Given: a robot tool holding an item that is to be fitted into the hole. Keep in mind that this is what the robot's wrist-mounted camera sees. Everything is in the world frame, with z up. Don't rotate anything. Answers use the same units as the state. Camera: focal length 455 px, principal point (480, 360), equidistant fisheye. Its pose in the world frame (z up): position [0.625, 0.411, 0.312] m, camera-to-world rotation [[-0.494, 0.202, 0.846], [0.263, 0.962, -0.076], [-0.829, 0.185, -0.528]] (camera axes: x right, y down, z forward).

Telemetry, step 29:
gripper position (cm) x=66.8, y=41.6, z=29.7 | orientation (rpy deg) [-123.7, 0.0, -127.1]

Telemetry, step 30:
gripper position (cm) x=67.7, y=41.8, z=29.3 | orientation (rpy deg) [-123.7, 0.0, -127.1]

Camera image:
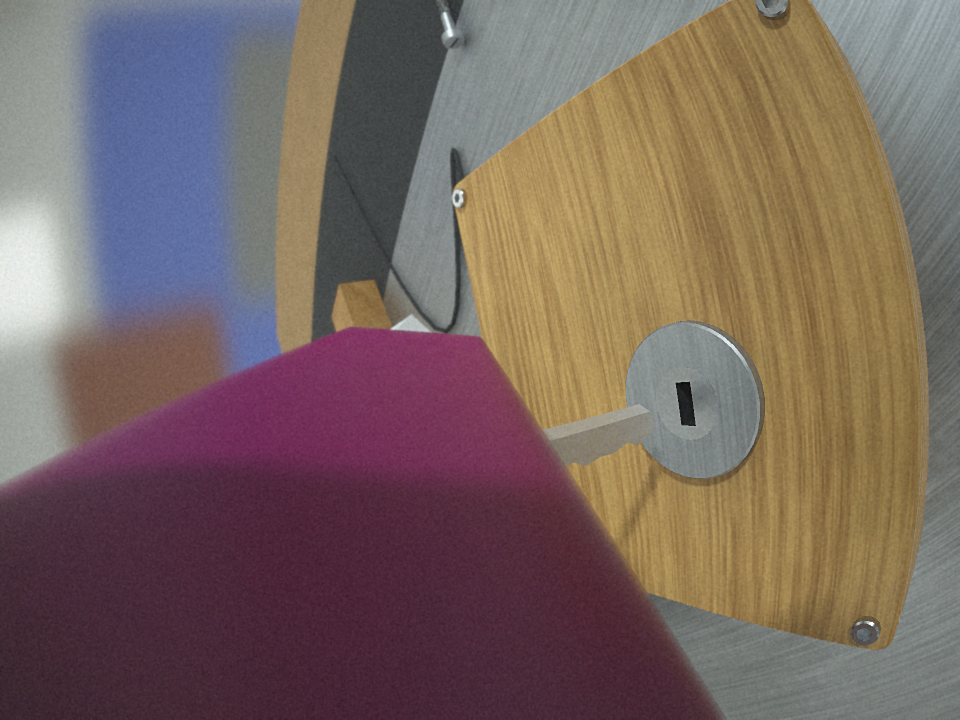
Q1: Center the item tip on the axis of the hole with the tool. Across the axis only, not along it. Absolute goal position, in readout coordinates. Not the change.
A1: x=67.4, y=41.7, z=29.3
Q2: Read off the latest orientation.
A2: [-123.7, 0.0, -127.1]
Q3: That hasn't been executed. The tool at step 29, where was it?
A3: x=66.8, y=41.6, z=29.7
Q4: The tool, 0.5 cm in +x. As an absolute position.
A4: x=68.2, y=41.8, z=29.3
